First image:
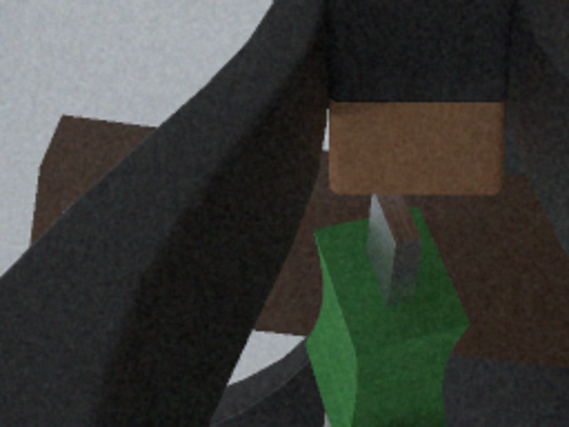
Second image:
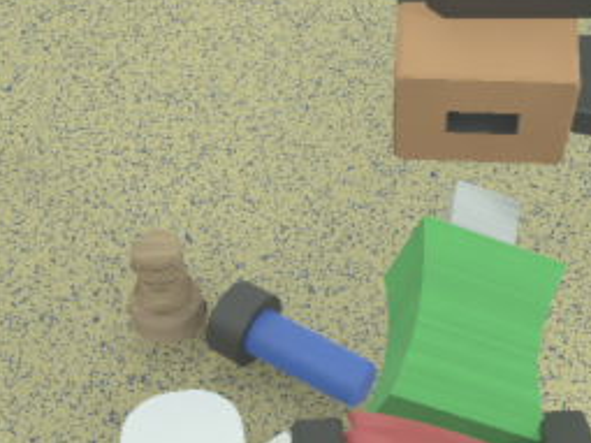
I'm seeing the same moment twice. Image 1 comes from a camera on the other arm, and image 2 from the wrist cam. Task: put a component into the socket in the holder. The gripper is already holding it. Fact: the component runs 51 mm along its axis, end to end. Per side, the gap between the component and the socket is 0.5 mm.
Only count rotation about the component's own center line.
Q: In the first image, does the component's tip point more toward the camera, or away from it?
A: toward

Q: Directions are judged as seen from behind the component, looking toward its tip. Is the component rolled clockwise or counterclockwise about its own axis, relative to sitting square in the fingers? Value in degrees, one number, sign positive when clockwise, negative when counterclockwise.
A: 20

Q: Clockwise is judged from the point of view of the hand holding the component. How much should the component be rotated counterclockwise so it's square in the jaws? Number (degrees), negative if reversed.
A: 20
